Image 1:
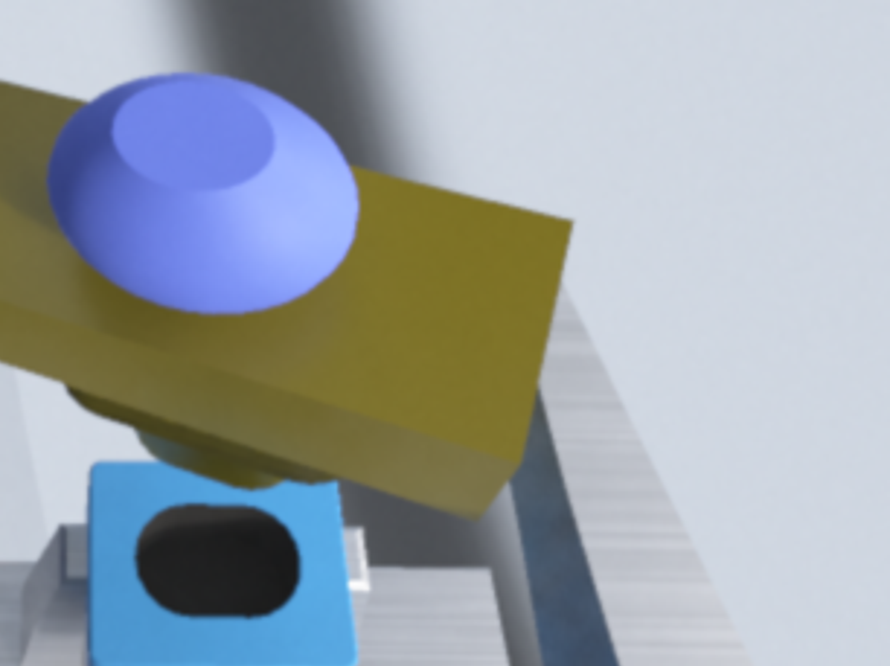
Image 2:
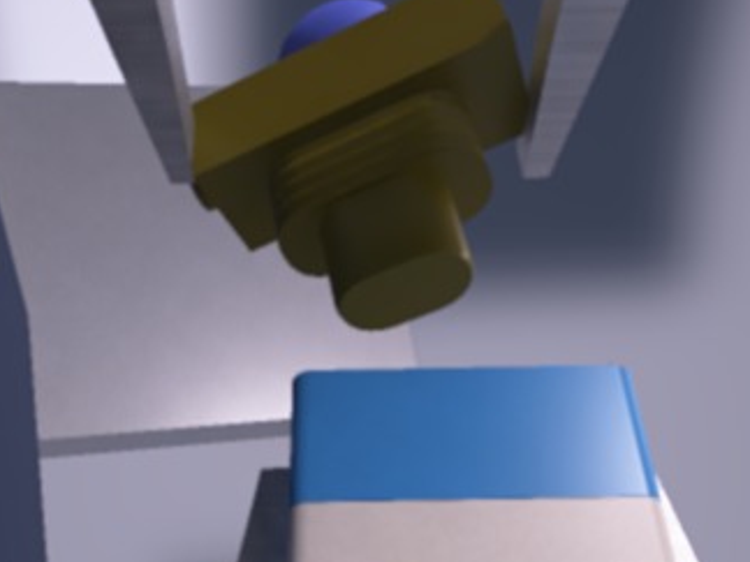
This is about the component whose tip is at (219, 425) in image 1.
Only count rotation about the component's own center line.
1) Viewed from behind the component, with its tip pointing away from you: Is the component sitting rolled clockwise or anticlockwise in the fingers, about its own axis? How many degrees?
Clockwise, 21.2°
